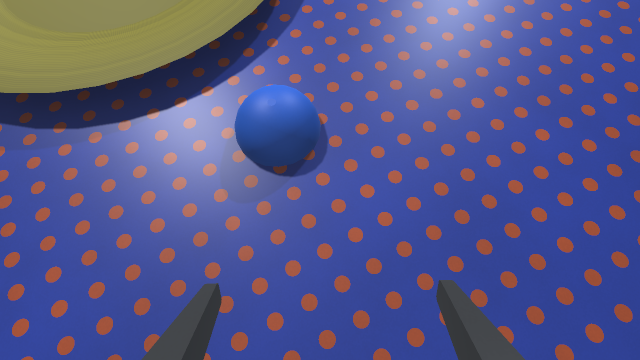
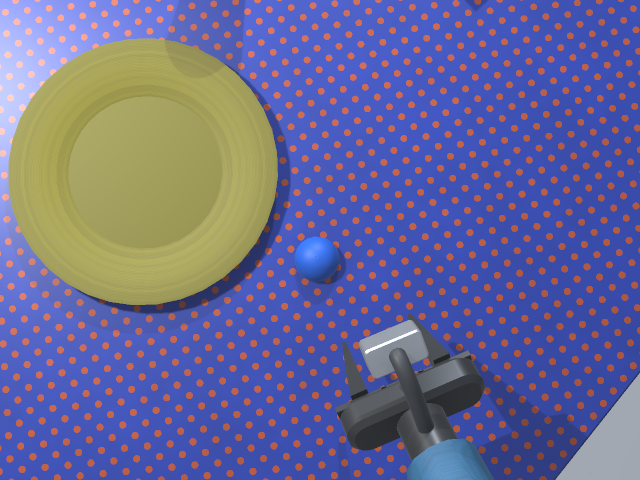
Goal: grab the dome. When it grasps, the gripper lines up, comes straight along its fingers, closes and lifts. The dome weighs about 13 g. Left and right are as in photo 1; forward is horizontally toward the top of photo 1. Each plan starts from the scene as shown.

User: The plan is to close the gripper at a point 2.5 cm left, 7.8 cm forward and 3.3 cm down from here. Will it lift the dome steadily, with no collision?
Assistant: No

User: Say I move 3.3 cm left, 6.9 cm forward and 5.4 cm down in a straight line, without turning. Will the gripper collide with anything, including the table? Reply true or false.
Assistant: true

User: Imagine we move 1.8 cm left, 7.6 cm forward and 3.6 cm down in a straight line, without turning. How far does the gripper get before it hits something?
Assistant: All the way

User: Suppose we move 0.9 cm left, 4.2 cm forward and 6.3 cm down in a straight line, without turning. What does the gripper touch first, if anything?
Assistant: The table
